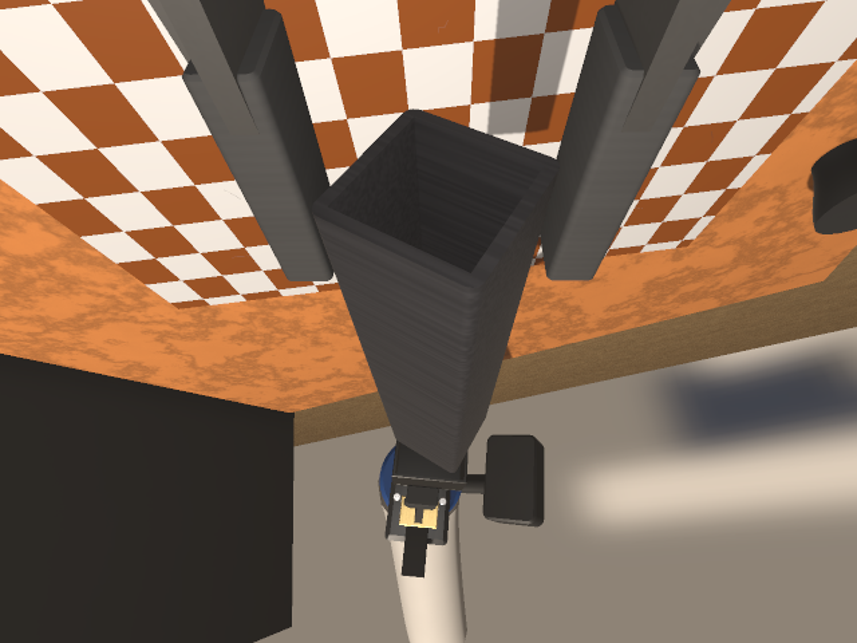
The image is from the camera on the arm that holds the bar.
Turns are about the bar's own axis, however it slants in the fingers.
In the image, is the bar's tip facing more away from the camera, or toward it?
away
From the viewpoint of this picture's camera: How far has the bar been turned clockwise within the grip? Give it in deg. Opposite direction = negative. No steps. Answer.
31
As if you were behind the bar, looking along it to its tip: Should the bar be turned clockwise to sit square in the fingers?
no
